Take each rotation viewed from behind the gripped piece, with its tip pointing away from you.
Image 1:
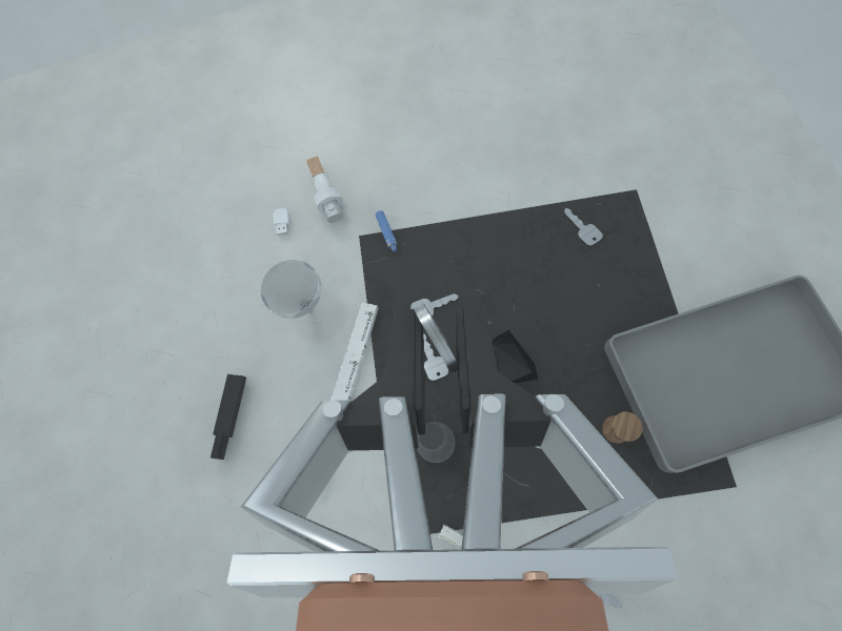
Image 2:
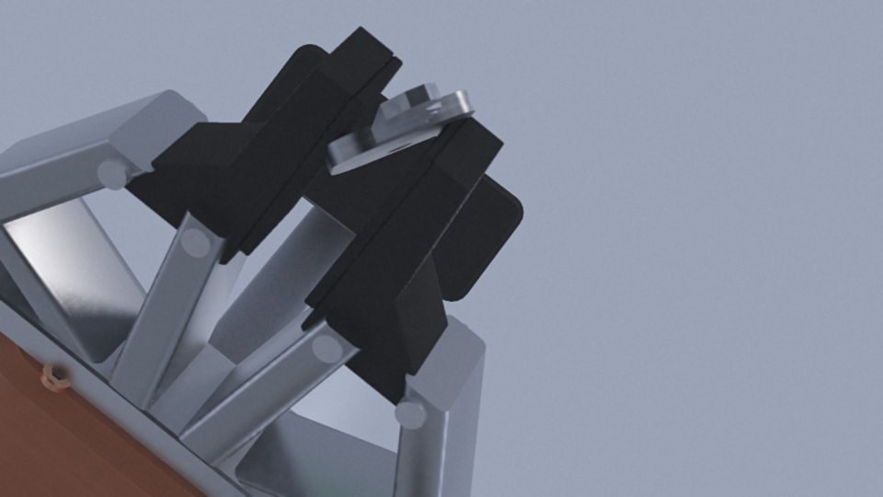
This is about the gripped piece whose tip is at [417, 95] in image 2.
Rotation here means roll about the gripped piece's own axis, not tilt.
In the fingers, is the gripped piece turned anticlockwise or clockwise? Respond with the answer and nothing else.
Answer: anticlockwise

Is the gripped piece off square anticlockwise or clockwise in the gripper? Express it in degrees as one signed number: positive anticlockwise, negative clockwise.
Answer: 29
